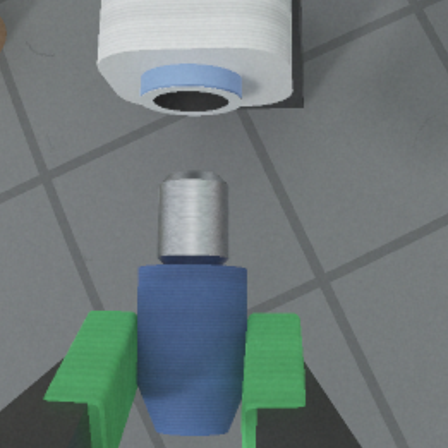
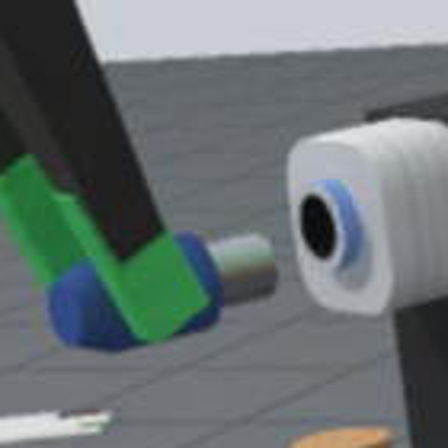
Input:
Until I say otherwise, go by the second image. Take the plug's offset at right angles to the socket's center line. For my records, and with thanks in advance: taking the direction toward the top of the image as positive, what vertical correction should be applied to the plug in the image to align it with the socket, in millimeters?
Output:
+4 mm

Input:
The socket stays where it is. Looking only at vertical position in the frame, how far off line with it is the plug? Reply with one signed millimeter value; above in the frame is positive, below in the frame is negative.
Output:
-4 mm

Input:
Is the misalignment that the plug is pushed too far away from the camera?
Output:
Yes

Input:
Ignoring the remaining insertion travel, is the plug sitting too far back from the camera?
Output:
Yes.

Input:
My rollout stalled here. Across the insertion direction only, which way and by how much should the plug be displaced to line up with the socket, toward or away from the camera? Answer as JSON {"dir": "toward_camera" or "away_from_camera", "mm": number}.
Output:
{"dir": "toward_camera", "mm": 1}
